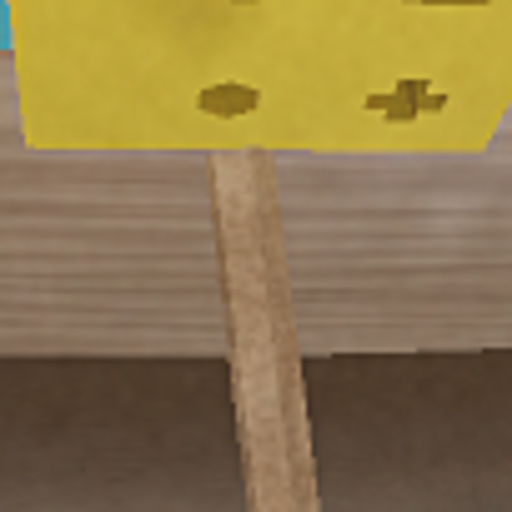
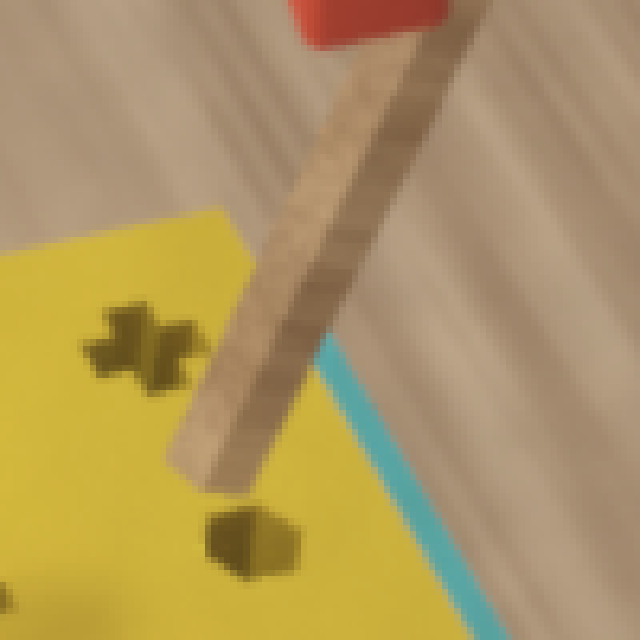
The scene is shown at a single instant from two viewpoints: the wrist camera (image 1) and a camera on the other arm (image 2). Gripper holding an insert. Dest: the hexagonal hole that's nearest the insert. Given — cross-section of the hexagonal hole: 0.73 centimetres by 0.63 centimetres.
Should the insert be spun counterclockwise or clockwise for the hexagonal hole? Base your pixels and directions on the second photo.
Counterclockwise
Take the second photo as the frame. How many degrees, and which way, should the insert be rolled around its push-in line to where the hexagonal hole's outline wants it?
7.7° counterclockwise.
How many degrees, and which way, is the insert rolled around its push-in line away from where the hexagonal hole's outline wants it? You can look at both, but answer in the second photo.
7.7° clockwise.
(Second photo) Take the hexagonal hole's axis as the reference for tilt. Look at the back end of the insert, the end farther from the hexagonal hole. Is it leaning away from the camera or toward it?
Away
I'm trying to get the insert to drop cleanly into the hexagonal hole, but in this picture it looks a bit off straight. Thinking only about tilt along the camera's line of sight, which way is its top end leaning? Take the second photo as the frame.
Away from the camera
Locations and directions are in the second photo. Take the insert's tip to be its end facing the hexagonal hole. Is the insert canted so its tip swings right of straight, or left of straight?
Left
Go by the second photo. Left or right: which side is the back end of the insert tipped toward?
Right
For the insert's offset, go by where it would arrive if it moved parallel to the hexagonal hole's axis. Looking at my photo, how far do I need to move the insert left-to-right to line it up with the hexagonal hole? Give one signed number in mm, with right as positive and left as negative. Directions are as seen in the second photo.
+3.7 mm
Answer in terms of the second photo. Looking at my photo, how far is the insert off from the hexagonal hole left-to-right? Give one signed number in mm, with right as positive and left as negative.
-3.7 mm
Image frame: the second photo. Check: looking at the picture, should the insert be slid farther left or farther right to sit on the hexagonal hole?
Farther right
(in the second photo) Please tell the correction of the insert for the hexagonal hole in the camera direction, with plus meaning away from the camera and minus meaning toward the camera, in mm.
+1.8 mm
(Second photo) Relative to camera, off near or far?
Near
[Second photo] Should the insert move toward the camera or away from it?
away
